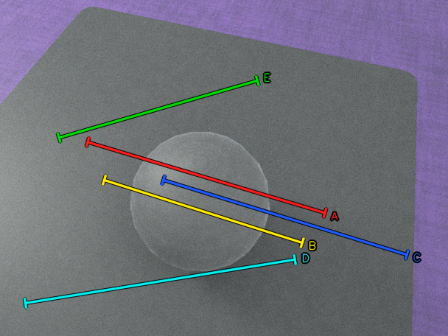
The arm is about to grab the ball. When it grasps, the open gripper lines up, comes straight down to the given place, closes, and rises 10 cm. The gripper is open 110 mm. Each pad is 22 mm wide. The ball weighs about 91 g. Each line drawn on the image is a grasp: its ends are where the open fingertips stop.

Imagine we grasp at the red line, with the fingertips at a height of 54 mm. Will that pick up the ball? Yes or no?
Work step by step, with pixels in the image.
Open fingertips: (87, 142) and (324, 212)
Way in: clear.
The fingers overlap it by 12 mm from their tips.
They meet a corner or a slope.
That's too steep for friction to hold.
Answer: No
